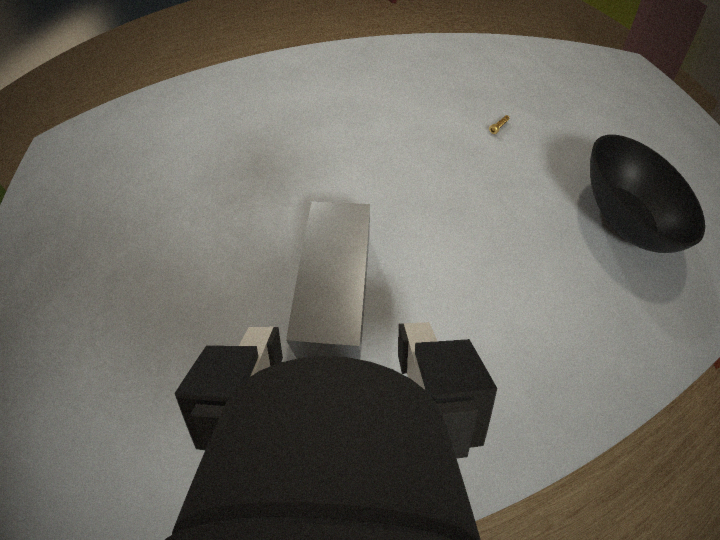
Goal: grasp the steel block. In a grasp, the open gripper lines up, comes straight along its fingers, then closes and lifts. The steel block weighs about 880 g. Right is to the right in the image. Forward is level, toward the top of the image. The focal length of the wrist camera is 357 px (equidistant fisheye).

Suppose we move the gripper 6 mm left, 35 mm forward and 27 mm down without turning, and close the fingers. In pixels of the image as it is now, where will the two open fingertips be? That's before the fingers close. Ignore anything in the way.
(286, 302) and (380, 299)

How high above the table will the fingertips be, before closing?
14 mm

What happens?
It's held firmly, and lifts cleanly.
